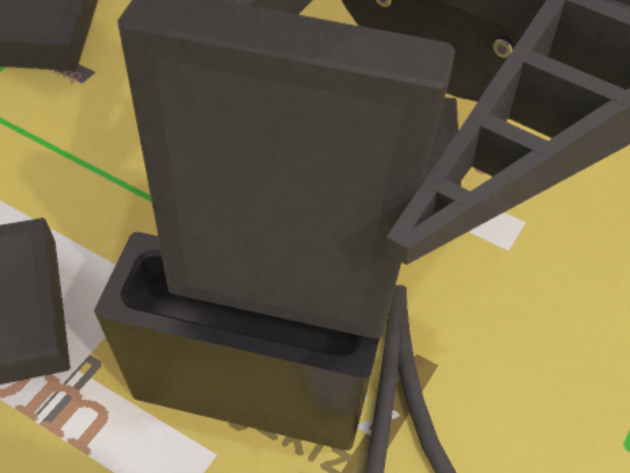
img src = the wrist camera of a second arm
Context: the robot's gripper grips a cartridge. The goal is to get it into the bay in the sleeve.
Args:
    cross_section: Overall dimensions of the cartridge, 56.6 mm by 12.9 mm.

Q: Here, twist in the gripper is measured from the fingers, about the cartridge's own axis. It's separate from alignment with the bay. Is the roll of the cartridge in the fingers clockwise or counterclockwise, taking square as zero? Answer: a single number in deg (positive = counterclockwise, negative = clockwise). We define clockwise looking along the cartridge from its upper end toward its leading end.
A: 21.9

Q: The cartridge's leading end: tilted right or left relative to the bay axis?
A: left

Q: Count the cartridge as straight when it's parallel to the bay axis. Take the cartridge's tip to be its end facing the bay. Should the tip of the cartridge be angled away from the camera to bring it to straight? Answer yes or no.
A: yes

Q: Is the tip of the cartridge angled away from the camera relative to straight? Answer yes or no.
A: no

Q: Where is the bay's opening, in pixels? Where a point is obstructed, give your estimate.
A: (244, 301)

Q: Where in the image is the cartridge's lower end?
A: (278, 298)

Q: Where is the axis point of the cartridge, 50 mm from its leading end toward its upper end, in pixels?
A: (284, 132)

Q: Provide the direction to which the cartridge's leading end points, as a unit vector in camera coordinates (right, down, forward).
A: [-0.06, 0.51, 0.86]

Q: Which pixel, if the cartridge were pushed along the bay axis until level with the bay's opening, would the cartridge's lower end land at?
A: (278, 300)
